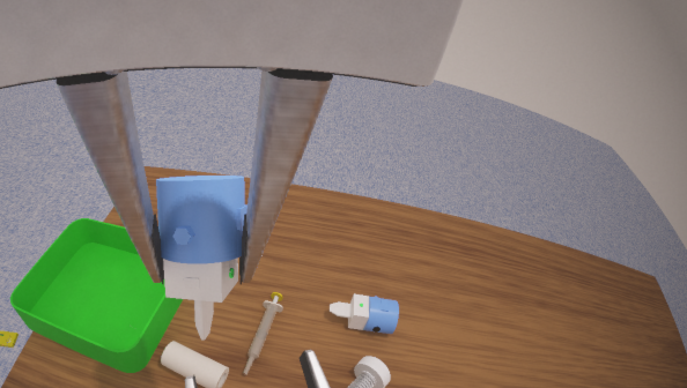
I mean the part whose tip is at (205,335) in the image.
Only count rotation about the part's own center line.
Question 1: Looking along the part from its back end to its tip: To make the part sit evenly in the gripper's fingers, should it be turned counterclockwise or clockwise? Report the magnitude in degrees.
Counterclockwise, 17 deg
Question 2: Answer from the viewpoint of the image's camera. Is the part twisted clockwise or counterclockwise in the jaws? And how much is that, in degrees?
Clockwise, 17 deg
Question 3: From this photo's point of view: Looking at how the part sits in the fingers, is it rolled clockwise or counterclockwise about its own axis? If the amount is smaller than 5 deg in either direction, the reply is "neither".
Clockwise
